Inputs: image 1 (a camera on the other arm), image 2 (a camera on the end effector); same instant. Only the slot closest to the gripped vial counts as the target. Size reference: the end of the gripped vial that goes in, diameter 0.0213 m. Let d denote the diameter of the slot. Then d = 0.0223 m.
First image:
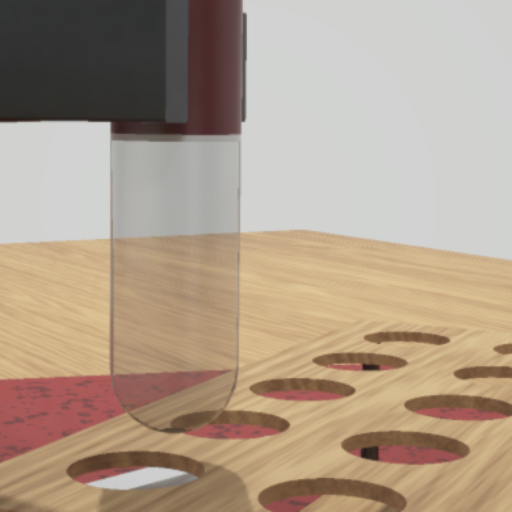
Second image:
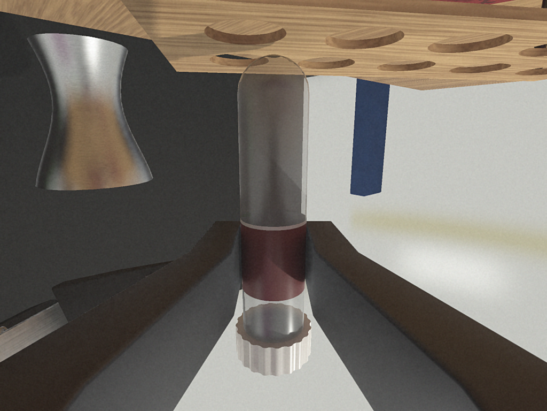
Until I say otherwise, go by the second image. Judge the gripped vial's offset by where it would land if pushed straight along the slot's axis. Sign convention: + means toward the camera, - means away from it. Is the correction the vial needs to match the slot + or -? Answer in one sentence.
The correction is +.

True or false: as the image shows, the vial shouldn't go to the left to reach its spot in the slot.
False
